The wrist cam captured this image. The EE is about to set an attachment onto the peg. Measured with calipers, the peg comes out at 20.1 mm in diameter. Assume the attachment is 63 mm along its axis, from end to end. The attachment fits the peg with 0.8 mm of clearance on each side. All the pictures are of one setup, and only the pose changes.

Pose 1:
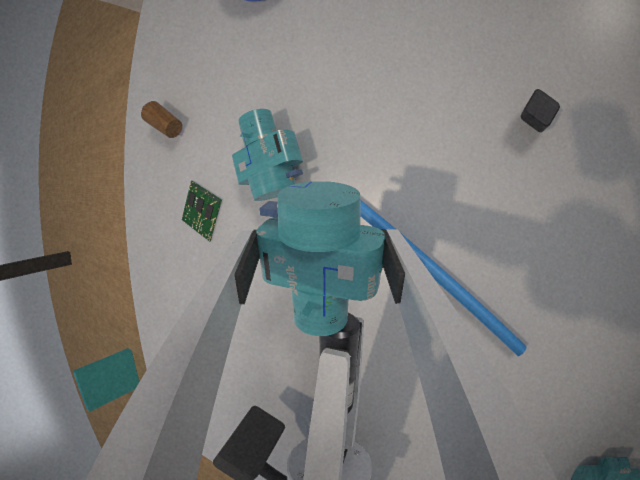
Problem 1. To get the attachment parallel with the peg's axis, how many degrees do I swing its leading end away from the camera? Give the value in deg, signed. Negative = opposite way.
-1.3

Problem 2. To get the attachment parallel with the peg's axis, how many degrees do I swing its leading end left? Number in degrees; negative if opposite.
0.3

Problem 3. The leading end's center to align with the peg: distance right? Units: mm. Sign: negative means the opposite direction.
9.2

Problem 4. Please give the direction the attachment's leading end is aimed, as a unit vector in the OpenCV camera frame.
[0.01, 0.88, 0.47]

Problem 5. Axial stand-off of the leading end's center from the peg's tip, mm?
1.2 mm

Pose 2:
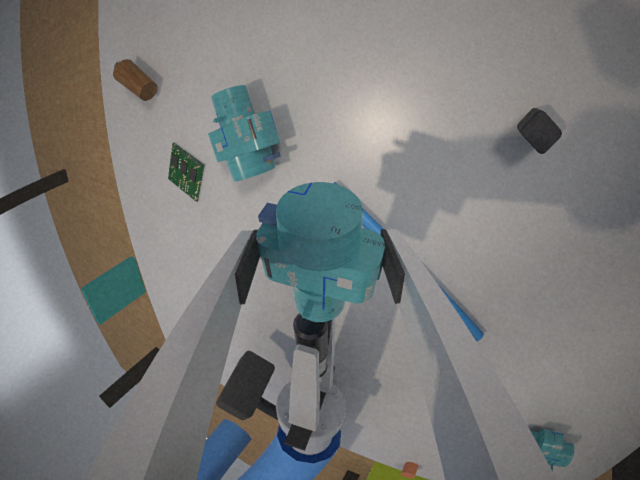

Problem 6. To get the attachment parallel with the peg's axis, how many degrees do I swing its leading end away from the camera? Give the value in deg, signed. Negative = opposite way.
0.0

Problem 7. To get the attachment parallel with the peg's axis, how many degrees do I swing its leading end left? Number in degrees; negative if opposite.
0.0

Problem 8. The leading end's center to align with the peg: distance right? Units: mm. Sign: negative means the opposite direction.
-5.5

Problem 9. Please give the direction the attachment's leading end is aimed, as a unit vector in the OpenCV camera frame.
[0.00, 0.68, 0.73]

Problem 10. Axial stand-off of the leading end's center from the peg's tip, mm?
20.3 mm

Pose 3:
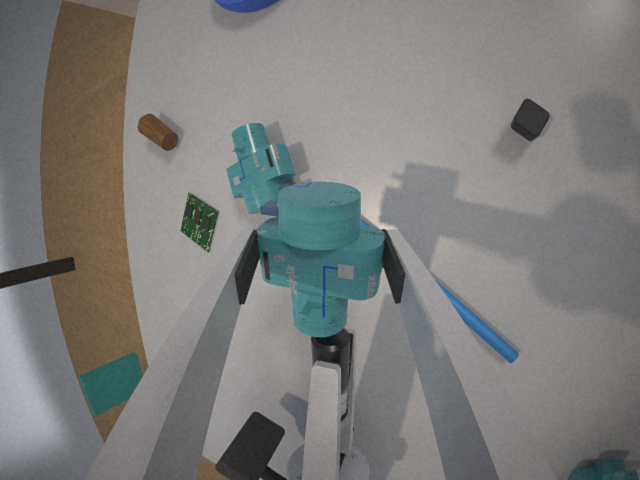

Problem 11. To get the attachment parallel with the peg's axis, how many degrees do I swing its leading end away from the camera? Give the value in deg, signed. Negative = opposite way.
0.6

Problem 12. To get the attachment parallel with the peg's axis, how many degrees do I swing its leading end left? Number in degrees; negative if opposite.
-1.5

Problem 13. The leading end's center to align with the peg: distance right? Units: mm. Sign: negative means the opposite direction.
4.9

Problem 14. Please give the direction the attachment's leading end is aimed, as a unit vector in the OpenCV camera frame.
[0.00, 0.90, 0.44]

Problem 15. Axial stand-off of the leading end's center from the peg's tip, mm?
10.7 mm

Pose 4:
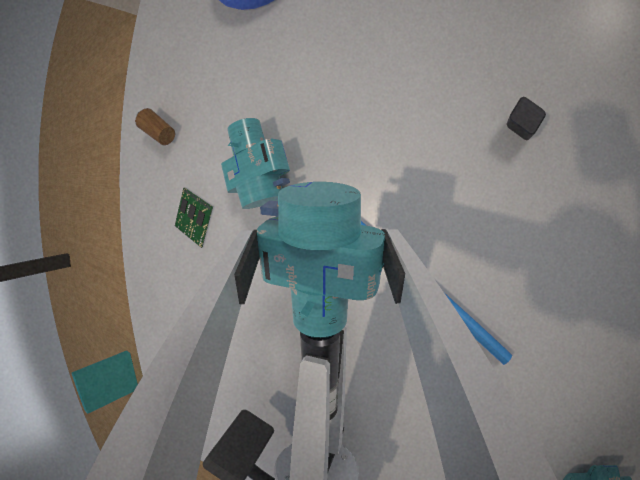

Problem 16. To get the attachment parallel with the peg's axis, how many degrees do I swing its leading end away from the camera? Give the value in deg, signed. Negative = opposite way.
0.0

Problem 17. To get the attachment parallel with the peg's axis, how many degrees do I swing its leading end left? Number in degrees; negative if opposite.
0.0

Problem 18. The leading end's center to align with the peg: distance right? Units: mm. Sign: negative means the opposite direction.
0.0

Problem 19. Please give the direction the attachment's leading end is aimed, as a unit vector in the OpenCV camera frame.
[0.00, 0.90, 0.44]

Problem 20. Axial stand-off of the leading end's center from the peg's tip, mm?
6.8 mm
